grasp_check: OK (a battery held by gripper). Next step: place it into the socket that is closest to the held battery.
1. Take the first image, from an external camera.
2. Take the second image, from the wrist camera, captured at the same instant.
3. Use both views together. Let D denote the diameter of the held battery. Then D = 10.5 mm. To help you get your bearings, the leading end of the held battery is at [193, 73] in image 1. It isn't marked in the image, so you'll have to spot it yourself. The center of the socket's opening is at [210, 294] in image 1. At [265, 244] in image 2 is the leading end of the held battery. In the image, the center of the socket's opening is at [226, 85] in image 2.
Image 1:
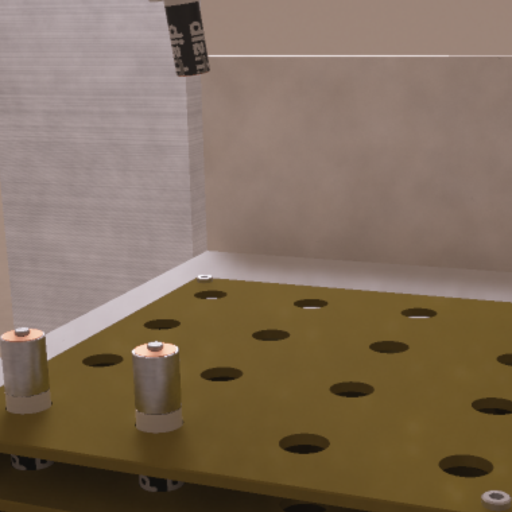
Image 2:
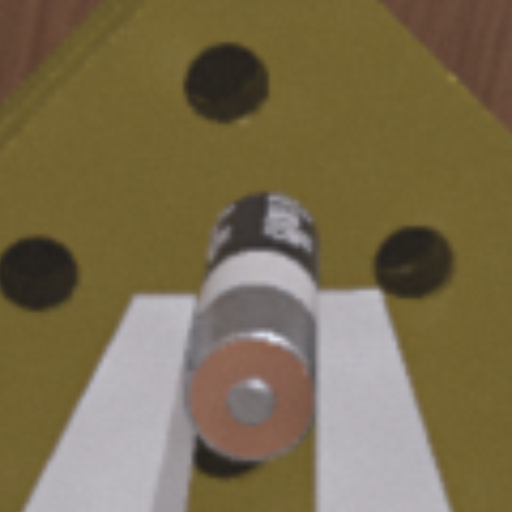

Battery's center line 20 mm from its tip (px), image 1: [182, 6]
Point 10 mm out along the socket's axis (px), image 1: [209, 265]
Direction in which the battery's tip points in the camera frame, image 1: [0.15, 0.93, 0.34]
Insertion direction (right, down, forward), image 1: [0.02, 0.96, 0.29]
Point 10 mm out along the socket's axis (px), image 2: [234, 101]
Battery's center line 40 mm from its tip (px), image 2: [253, 381]
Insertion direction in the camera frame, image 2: [-0.12, -0.20, 0.97]
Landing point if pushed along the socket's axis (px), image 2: [201, 92]
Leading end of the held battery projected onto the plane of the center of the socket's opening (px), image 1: [202, 296]

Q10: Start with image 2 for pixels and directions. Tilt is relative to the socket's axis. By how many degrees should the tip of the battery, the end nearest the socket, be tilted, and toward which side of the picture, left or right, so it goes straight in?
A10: 8° to the left

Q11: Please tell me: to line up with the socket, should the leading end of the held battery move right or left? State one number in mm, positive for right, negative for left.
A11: 3.3

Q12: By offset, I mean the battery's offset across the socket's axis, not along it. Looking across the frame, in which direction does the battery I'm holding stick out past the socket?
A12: To the left.

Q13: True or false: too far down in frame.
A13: True

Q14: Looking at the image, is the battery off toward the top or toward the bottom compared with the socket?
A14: It's off toward the bottom of the image.

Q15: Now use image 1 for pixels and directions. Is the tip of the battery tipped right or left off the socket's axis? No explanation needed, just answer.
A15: Right

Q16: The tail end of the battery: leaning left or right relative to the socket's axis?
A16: Left

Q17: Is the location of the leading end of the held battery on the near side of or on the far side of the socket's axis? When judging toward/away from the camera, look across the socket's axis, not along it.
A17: Near side

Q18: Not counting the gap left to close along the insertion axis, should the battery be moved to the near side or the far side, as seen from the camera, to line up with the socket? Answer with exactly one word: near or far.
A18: far
